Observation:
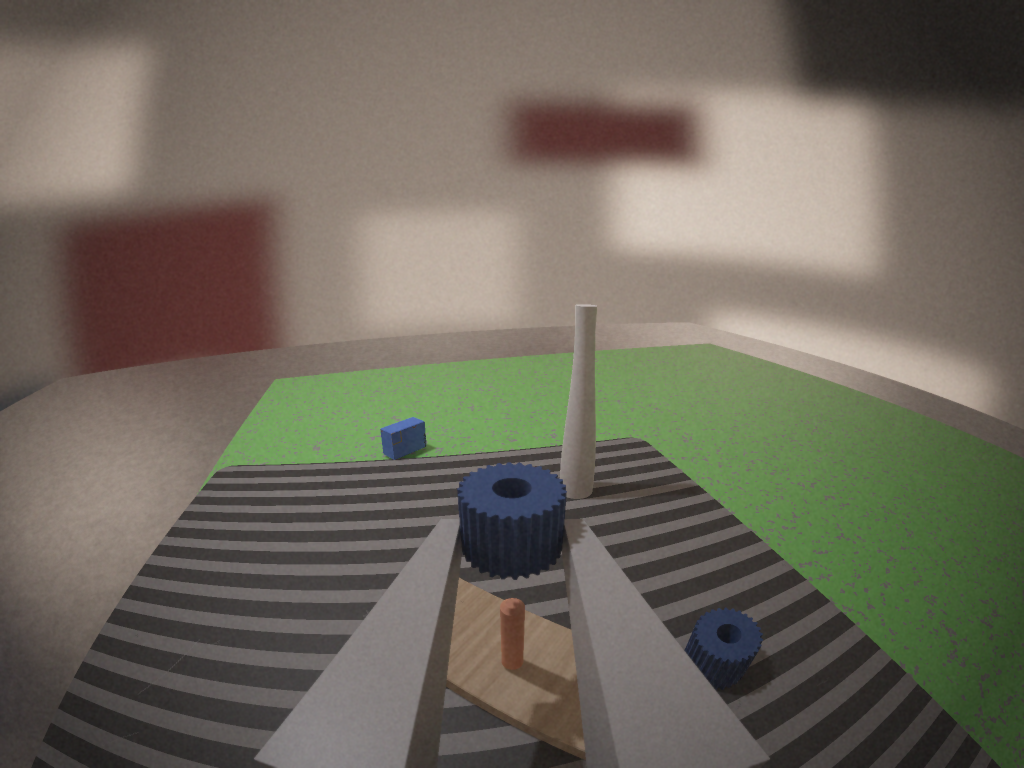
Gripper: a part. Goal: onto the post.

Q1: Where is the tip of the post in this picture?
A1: (512, 603)
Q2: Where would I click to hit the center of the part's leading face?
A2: (511, 545)
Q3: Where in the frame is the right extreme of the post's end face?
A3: (519, 603)
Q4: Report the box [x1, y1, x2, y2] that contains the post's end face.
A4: [505, 598, 519, 608]
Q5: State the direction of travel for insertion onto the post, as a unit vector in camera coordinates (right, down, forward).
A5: [0.00, 0.96, 0.29]
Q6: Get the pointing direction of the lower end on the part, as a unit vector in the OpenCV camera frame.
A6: [0.00, 0.96, 0.29]
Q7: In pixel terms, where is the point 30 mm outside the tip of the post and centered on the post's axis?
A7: (512, 543)
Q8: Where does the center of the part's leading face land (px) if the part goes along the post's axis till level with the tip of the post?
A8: (511, 603)
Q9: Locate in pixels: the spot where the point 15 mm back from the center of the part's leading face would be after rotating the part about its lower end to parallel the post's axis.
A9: (512, 509)
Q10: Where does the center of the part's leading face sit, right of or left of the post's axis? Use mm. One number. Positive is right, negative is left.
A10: 0
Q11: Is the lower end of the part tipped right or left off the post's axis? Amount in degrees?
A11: 0°
